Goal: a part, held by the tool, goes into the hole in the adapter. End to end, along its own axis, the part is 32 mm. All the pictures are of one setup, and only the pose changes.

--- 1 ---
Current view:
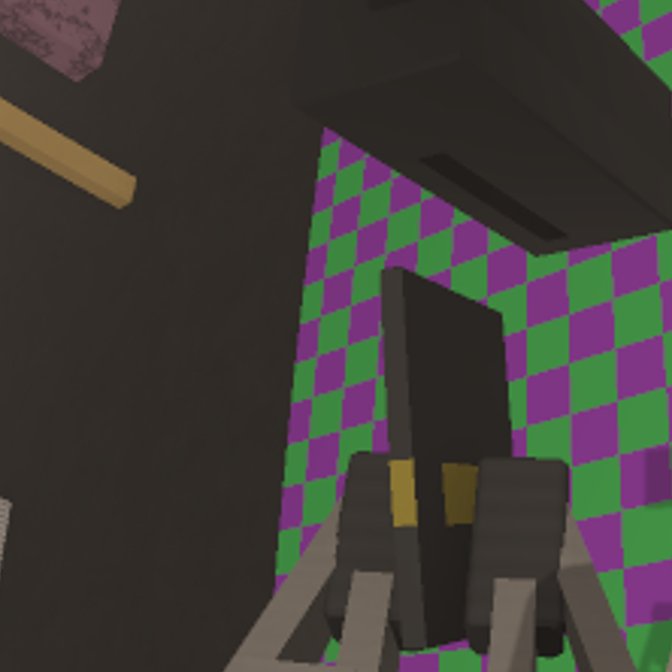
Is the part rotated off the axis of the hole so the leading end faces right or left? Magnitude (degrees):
5.3 degrees left
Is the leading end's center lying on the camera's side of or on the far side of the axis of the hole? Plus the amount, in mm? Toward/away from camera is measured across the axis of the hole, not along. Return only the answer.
7.0 mm to the camera's side
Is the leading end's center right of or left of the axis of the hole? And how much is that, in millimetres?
4.9 mm left

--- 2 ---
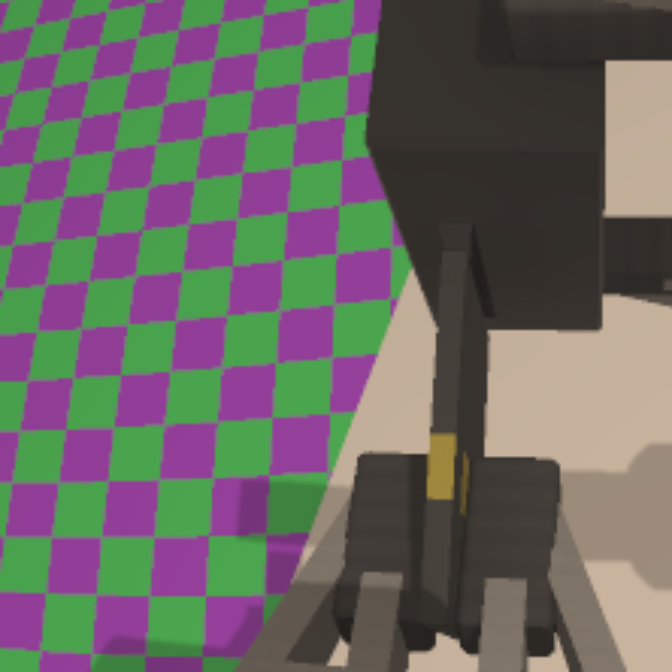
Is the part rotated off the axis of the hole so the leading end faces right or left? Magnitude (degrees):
0.0 degrees
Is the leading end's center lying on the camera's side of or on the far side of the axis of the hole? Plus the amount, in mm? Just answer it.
0.0 mm
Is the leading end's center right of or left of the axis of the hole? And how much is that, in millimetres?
0.0 mm

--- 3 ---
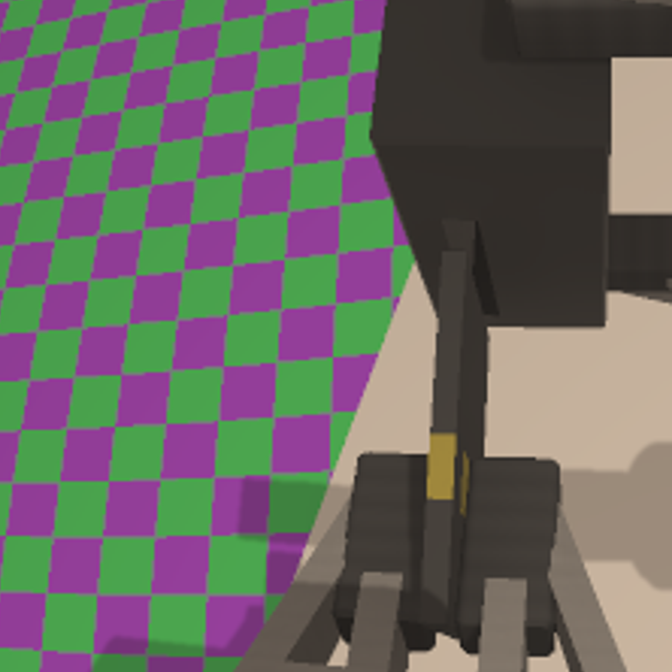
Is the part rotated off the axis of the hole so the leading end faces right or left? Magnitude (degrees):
0.0 degrees
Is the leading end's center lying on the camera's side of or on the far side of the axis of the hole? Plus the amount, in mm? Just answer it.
0.3 mm to the far side
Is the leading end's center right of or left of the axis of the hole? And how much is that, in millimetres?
0.4 mm left

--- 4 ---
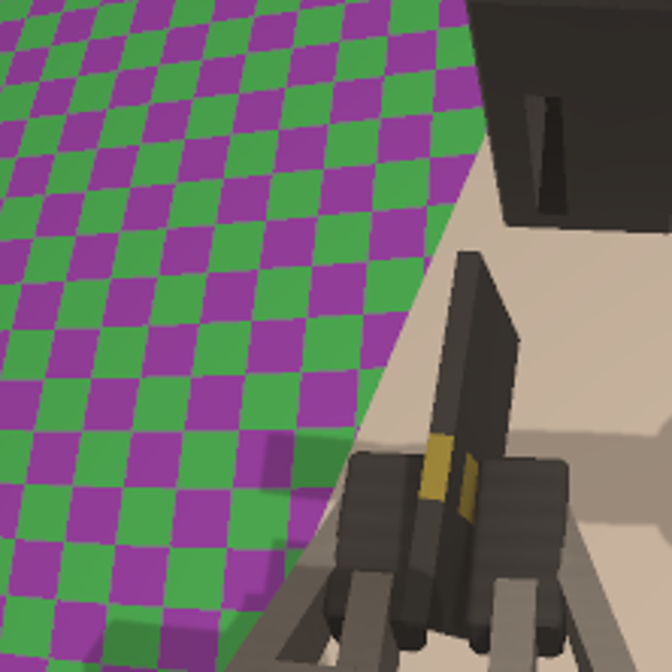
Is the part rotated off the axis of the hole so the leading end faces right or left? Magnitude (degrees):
2.8 degrees right
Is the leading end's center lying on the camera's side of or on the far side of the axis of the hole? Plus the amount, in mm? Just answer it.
5.3 mm to the far side
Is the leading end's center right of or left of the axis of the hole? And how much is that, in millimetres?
4.2 mm left

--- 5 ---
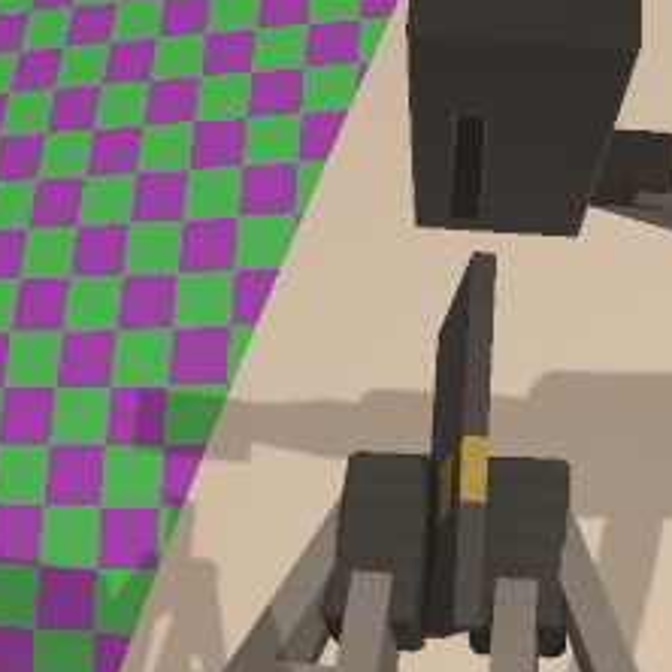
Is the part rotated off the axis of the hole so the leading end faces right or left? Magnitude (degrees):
0.0 degrees
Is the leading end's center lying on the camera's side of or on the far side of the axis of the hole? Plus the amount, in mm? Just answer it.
2.3 mm to the far side
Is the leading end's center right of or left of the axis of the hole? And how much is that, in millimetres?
0.5 mm right

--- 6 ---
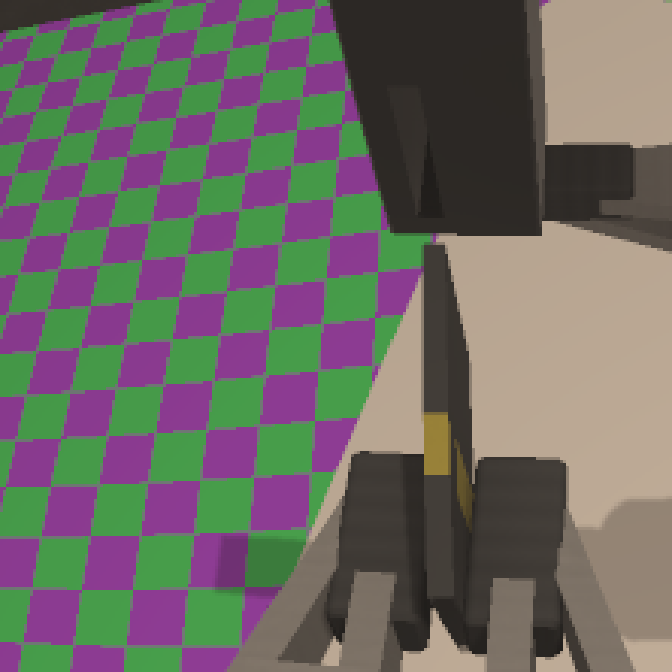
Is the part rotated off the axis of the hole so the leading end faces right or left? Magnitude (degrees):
5.3 degrees left
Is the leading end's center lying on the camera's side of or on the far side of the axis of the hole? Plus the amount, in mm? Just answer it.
3.0 mm to the camera's side
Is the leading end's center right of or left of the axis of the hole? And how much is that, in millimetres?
4.6 mm right

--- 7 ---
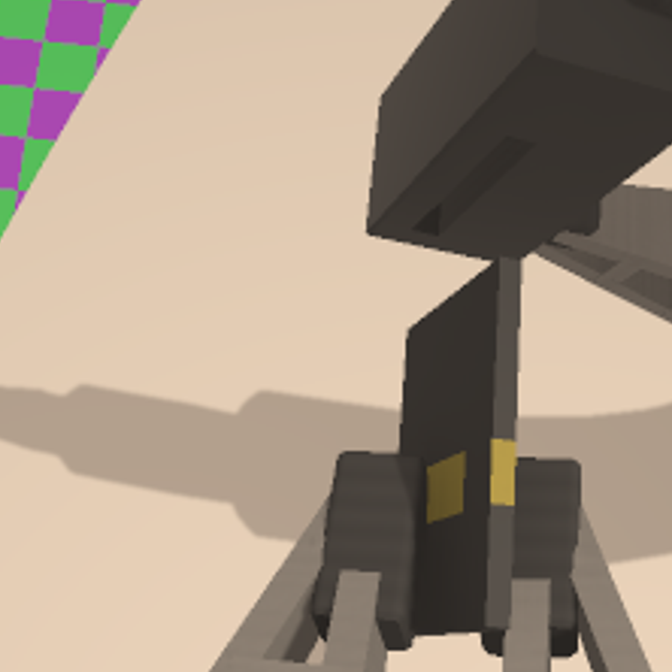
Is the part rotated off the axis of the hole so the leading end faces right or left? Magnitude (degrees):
0.1 degrees left
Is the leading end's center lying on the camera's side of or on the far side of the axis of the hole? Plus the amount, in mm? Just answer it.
0.0 mm
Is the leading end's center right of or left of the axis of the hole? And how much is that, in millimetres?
0.3 mm left

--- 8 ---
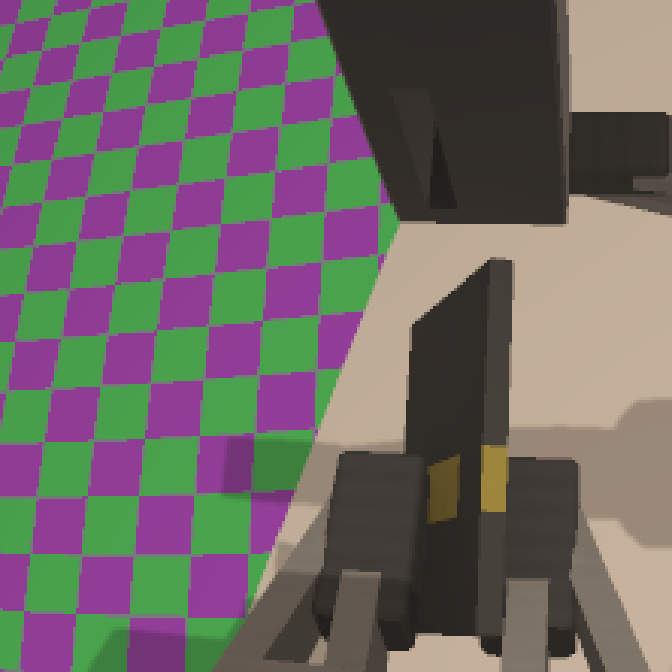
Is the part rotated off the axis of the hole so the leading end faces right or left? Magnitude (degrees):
0.4 degrees left
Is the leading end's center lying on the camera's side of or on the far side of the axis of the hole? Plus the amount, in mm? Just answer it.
6.3 mm to the far side
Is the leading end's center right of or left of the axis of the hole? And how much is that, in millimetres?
3.8 mm right
